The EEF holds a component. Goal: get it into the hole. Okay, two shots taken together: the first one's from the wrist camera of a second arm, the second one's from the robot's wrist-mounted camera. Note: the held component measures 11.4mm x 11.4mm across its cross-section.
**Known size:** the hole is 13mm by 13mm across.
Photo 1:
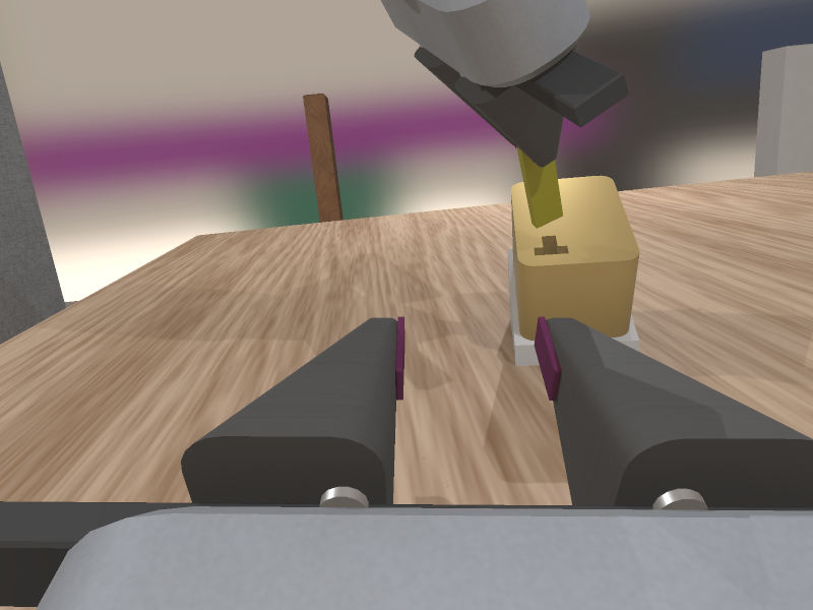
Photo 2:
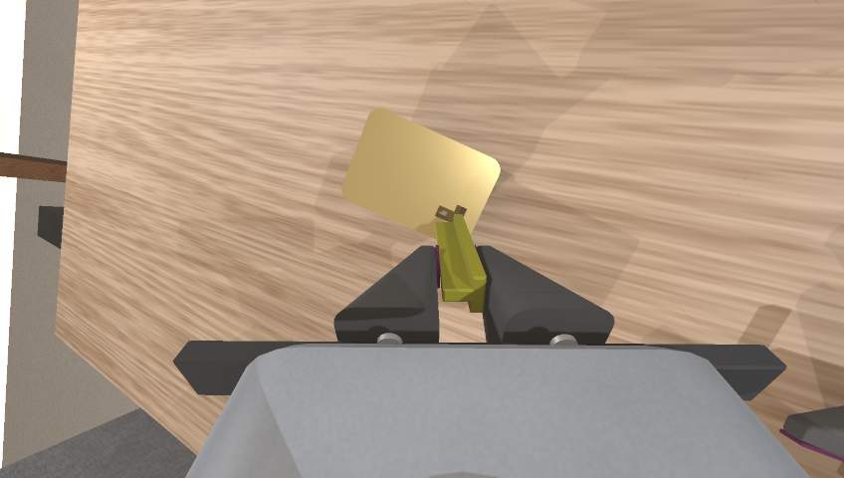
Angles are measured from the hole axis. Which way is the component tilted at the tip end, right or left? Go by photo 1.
Right

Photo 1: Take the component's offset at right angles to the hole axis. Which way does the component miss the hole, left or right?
left

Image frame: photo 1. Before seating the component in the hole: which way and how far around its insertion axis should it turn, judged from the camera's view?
clockwise 24°

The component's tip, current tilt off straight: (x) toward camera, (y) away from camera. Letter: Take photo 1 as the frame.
y
